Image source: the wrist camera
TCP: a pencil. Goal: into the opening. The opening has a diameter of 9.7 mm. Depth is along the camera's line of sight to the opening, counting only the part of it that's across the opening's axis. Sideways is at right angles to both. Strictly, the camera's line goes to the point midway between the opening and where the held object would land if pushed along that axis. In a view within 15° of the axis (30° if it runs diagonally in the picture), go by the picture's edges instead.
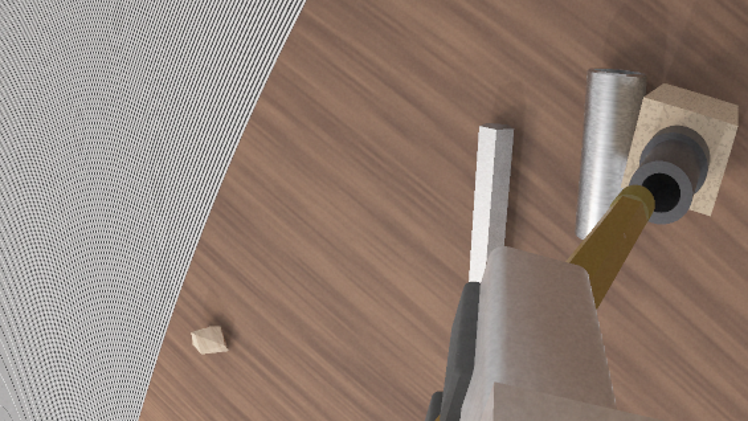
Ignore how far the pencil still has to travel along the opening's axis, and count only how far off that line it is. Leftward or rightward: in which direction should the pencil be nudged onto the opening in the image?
Rightward
